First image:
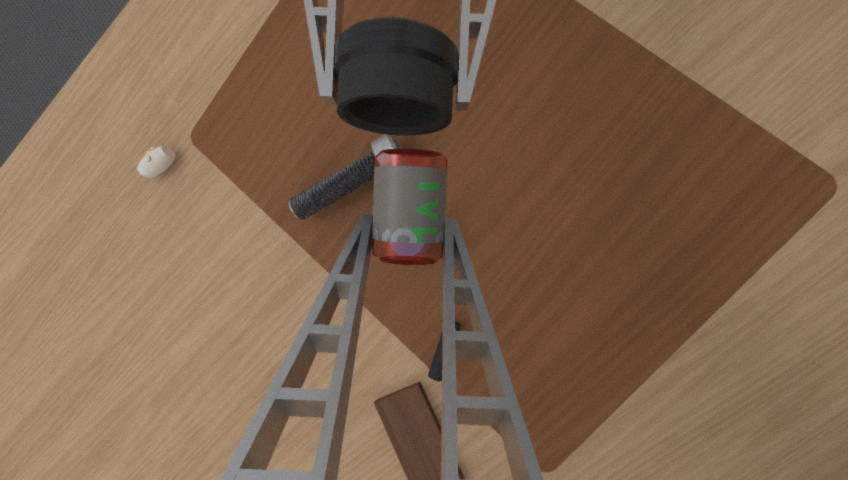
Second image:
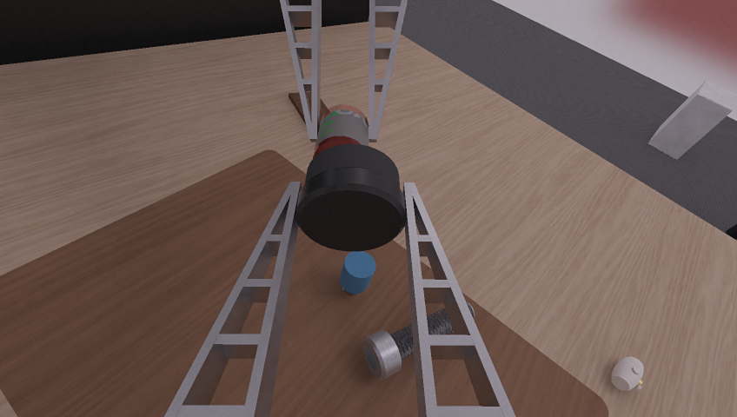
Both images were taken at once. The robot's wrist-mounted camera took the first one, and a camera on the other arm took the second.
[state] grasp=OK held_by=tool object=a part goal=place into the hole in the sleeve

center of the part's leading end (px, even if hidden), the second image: (340, 167)
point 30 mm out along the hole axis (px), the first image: (390, 203)
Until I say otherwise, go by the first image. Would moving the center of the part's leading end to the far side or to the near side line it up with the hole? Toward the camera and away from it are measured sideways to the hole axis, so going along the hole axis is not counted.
near side
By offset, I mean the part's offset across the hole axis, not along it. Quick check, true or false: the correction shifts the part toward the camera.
True
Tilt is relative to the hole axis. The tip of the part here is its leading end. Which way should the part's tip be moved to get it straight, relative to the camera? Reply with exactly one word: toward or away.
away
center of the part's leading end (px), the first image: (411, 153)
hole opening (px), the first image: (394, 117)
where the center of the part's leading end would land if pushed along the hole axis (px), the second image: (338, 185)
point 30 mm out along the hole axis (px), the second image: (354, 135)
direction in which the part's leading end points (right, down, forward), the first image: [0.05, -0.99, -0.10]
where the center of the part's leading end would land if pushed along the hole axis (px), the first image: (413, 121)
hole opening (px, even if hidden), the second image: (352, 179)
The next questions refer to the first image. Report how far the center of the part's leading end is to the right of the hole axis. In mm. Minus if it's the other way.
6.6
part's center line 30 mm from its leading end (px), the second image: (343, 133)
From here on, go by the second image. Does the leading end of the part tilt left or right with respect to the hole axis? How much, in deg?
left, 0.9°
